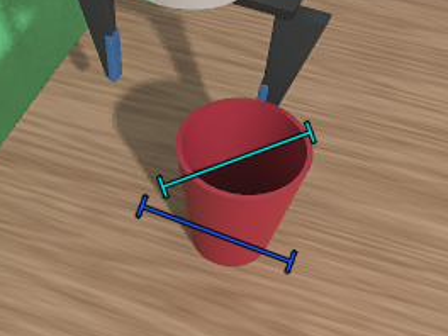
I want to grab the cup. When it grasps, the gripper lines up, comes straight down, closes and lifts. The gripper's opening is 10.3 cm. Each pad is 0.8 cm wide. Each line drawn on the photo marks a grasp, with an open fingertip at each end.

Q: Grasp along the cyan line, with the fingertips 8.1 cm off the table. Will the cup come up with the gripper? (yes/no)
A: yes
